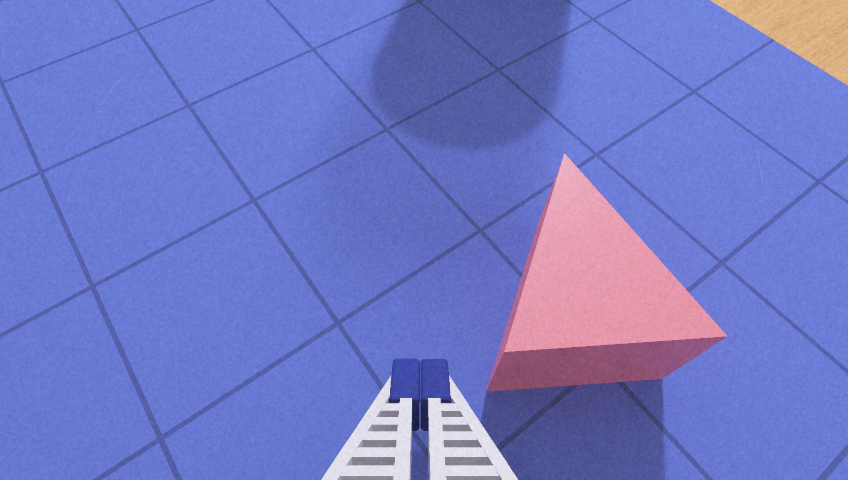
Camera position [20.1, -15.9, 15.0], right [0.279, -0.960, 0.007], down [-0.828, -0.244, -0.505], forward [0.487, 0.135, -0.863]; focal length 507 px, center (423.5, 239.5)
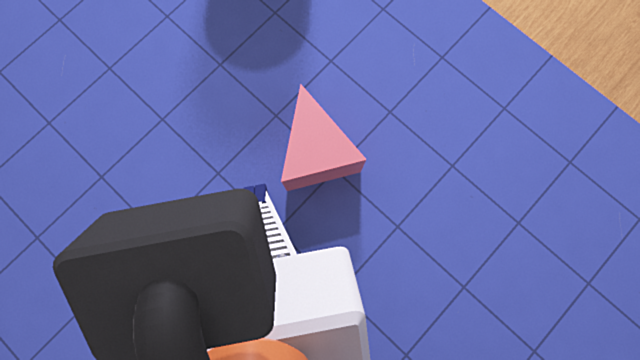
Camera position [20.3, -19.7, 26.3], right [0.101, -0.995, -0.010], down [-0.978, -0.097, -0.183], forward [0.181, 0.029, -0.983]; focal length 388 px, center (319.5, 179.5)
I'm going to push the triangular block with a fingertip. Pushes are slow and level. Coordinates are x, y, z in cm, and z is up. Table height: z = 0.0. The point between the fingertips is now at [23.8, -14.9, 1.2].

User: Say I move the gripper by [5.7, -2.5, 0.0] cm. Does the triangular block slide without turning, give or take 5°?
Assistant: No.
